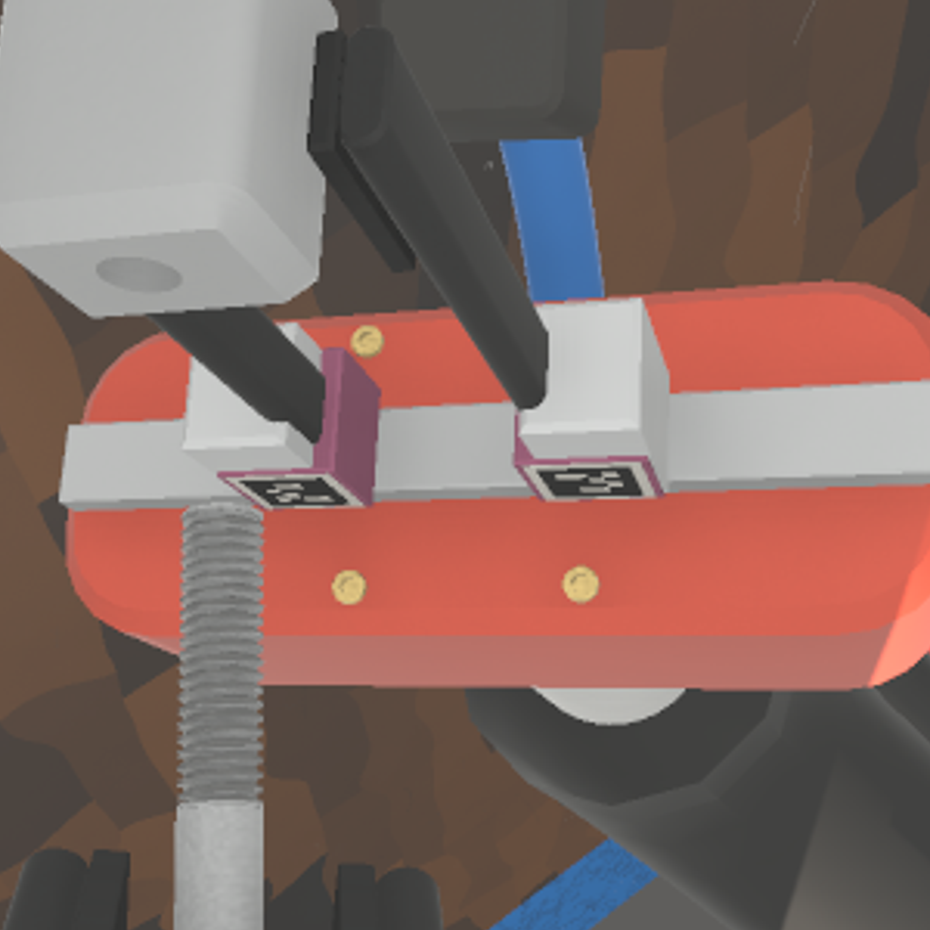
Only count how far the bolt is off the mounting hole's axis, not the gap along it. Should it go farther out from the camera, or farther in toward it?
Farther out from the camera, 9.0 mm.

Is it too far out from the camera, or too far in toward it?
Too far in toward the camera, 9.0 mm.

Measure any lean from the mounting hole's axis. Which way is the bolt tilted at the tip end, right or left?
Left

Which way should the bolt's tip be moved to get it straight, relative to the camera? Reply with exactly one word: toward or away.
toward

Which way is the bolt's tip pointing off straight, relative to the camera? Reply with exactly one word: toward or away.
away

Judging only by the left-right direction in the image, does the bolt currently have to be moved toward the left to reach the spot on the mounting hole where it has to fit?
Yes
